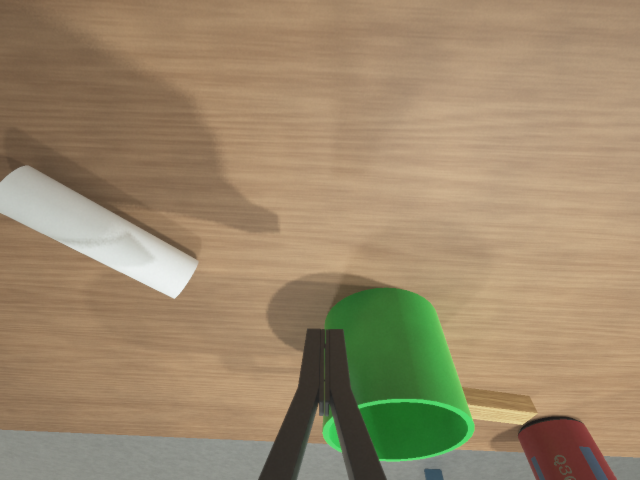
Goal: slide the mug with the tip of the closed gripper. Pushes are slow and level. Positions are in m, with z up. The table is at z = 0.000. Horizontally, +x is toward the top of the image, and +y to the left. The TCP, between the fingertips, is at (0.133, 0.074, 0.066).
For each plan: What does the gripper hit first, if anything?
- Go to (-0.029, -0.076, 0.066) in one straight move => The mug
